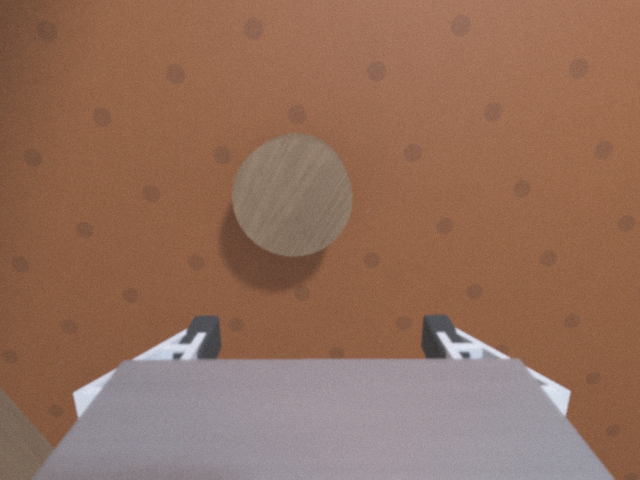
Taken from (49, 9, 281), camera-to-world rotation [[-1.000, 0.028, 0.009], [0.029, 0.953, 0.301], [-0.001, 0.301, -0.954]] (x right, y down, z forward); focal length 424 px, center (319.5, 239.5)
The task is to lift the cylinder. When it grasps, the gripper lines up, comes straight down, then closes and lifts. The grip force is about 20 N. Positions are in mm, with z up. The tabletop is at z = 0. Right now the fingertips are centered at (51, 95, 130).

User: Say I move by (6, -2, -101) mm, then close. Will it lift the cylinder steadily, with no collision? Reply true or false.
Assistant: false

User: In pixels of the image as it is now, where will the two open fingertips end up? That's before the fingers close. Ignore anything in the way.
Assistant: (247, 247) and (376, 247)

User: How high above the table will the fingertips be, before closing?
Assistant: 28 mm

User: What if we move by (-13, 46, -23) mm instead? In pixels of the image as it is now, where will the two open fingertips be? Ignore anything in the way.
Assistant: (266, 391) and (433, 391)

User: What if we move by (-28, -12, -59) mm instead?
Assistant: (296, 254) and (450, 253)

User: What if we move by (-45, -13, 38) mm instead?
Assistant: (336, 353) and (599, 352)

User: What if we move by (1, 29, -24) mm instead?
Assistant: (236, 360) and (405, 359)

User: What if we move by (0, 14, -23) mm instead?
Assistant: (234, 333) and (409, 333)

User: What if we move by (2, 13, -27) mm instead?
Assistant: (231, 327) and (402, 327)

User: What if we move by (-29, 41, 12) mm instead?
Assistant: (296, 435) and (497, 435)

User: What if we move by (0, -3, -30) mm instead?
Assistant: (234, 294) and (407, 293)
